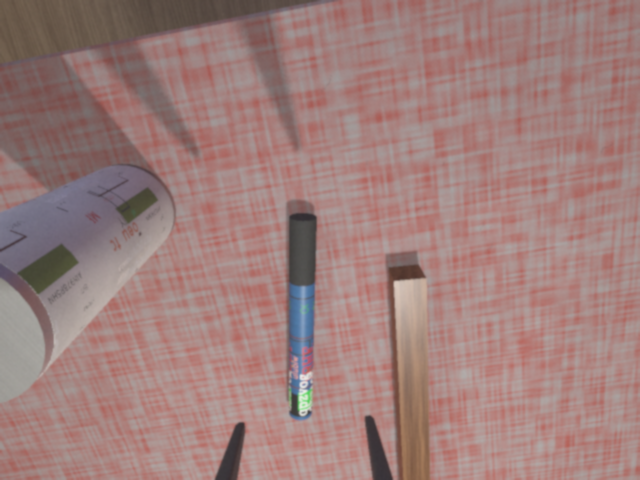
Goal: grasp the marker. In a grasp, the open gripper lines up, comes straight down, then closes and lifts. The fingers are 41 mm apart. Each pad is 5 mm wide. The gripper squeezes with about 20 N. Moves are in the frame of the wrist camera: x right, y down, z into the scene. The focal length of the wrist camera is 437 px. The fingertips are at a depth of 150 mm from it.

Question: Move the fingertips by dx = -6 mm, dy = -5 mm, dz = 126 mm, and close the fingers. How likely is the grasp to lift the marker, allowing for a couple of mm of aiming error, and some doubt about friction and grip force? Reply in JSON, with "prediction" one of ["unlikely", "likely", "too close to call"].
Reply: {"prediction": "too close to call"}

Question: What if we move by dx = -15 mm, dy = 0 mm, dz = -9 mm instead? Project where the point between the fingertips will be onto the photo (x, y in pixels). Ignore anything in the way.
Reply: (257, 435)

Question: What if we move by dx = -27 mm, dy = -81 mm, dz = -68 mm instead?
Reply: (148, 143)
